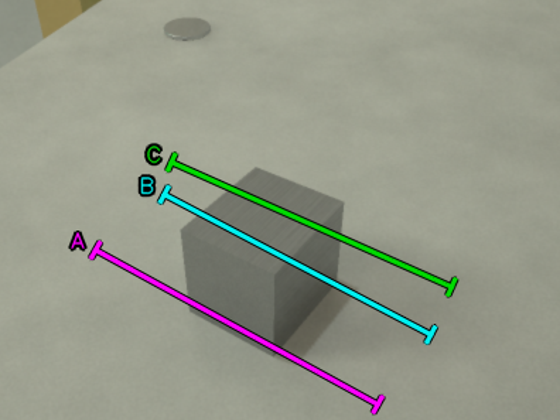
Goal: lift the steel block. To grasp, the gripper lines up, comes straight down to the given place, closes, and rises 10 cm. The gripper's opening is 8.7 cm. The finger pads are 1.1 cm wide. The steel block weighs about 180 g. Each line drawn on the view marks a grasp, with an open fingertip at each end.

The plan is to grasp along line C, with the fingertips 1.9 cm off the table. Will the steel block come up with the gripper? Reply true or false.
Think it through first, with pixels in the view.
Open fingertips: (171, 162) and (451, 287)
Way in: clear.
The fingers overlap it by 0.9 cm from their tips.
Width at the pads: 2.6 cm
Once gripped, the pads press on it head-on.
Weight: about 180 g
Center of mass: (264, 258), 1.3 cm horizontally from the middle of where it's gripped
The pads can hold that.
Answer: true
